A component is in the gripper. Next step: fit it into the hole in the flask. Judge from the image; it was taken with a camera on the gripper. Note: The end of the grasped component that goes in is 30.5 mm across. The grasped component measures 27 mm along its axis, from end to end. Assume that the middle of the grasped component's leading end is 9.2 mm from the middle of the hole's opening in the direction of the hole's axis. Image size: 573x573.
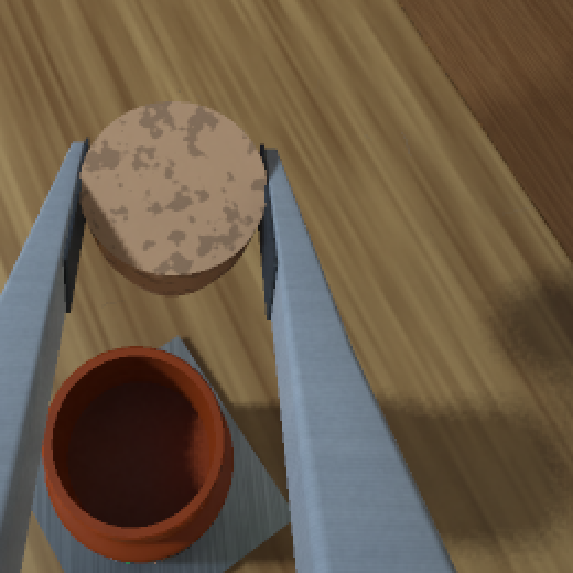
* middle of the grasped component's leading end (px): (171, 235)
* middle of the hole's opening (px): (134, 438)
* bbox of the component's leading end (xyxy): [109, 177, 233, 296]
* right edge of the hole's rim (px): (215, 438)
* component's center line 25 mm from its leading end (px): (173, 188)
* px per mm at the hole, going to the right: 5.3
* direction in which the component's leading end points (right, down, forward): [-0.04, 0.43, 0.90]
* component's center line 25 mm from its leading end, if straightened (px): (172, 185)
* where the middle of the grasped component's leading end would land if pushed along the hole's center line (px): (171, 250)
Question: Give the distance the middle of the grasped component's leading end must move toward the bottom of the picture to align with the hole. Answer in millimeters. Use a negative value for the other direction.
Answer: 37.5
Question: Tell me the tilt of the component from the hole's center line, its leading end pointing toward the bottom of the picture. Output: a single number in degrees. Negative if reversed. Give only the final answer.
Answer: -1
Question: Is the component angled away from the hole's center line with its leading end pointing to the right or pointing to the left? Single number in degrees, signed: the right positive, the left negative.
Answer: -1
